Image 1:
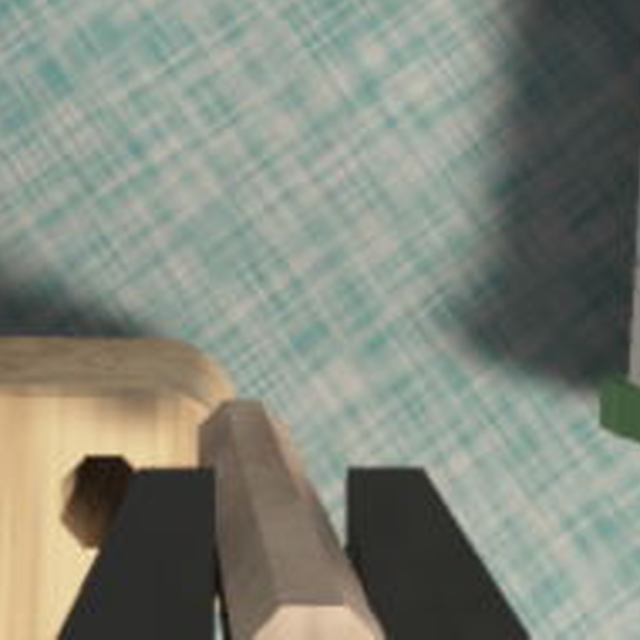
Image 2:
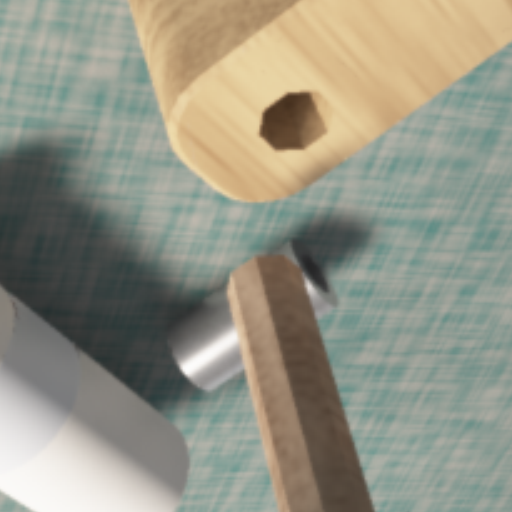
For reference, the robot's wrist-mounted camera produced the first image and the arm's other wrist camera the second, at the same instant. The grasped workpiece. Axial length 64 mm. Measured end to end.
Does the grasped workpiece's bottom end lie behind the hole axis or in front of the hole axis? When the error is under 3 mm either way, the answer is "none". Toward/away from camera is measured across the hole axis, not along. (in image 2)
Behind
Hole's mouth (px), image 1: (103, 501)
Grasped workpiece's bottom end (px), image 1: (242, 446)
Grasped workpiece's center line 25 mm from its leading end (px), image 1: (261, 511)
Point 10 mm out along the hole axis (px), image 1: (95, 525)
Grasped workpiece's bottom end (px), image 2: (264, 280)
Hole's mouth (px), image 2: (296, 121)
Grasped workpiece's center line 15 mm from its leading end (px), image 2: (292, 386)
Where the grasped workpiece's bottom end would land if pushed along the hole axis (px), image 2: (241, 216)
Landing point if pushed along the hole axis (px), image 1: (241, 426)

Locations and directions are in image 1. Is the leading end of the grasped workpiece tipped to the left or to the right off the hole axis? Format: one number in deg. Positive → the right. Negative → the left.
-3

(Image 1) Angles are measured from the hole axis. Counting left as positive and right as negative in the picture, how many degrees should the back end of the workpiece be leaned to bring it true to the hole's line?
3°
